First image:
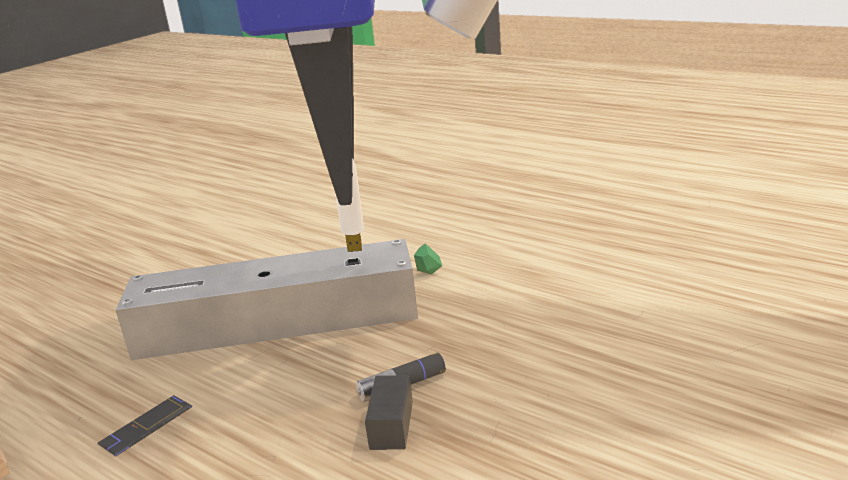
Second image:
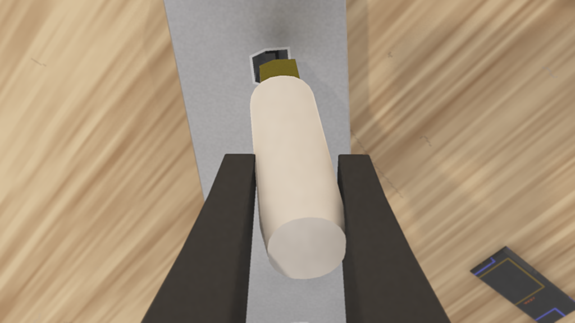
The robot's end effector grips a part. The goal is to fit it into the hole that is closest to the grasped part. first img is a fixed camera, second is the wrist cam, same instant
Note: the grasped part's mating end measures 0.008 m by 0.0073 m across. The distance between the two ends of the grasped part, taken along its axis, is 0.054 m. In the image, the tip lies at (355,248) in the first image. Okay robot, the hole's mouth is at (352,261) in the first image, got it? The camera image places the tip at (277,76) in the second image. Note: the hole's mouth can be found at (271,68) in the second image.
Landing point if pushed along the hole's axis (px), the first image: (357,262)
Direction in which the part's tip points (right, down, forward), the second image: [-0.09, -0.55, 0.83]
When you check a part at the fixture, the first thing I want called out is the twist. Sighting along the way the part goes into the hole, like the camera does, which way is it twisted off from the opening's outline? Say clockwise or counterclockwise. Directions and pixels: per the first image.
clockwise
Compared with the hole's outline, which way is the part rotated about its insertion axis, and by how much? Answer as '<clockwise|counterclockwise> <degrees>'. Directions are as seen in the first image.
clockwise 5
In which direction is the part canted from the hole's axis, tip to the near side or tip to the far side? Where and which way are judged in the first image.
Far side
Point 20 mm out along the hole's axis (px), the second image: (267,113)
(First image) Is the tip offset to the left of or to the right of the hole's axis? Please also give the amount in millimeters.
Right, 2.3 mm
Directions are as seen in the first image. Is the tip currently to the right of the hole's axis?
Yes
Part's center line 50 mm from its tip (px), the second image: (304,232)
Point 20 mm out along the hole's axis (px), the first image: (348,229)
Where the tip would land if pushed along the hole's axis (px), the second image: (278,58)
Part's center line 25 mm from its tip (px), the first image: (349,209)
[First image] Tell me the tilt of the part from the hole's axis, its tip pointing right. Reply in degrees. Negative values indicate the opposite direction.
0
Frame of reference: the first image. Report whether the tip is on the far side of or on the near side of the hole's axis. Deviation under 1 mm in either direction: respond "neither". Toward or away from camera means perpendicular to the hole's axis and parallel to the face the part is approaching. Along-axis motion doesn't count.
Near side
